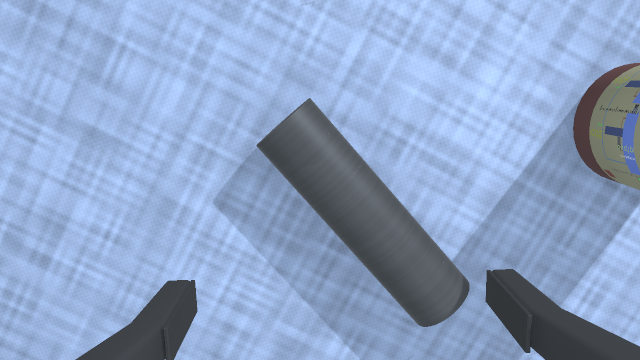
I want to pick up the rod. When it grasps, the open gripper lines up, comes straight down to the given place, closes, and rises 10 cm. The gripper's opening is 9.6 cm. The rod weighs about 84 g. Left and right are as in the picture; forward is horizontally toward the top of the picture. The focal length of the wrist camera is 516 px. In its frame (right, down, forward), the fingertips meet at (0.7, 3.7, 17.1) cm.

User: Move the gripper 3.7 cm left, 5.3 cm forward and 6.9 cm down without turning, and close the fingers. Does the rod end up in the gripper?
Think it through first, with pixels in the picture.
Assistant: Open fingertips: (141, 118) and (358, 111)
Their height above the table: 1.9 cm
Way in: clear.
The fingers overlap it by 1.3 cm from their tips.
They only catch its edge, so the first finger pushes it aside.
Answer: No

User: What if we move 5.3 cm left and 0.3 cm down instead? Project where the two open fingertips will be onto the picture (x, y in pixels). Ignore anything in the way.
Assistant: (39, 292) and (324, 282)
